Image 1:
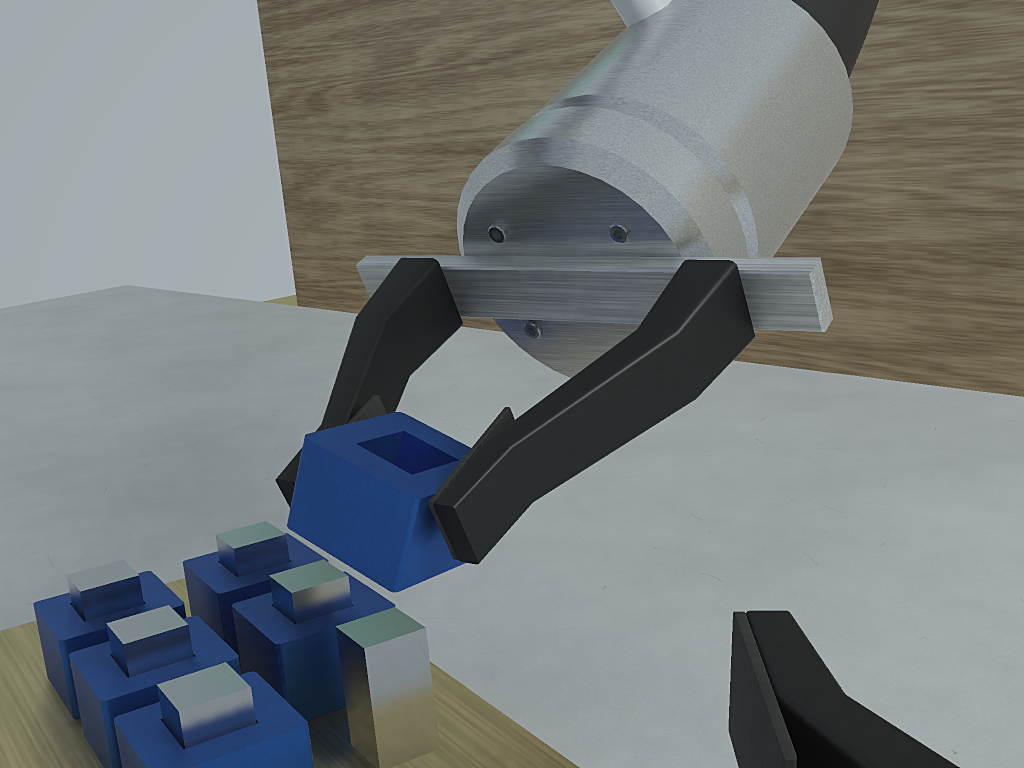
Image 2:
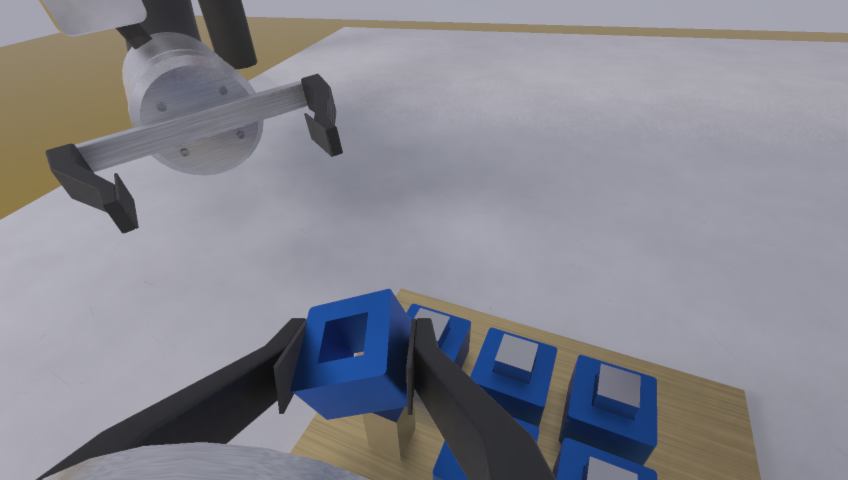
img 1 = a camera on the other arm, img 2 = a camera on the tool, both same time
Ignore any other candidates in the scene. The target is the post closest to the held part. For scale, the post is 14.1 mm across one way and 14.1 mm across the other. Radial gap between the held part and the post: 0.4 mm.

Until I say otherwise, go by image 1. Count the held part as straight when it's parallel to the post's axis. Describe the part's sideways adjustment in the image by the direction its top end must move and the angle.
Left, 18°
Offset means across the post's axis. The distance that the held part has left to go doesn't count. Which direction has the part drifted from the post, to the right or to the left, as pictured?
It has drifted to the right.
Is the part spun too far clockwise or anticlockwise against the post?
anticlockwise
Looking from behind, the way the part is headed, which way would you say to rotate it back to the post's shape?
Clockwise.
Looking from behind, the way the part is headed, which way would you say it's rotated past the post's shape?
Counterclockwise.
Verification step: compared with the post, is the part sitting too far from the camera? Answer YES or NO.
NO
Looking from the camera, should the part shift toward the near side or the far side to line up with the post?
Far side
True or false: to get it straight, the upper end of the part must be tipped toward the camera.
False
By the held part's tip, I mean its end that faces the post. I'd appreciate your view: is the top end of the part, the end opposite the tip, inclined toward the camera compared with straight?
Yes
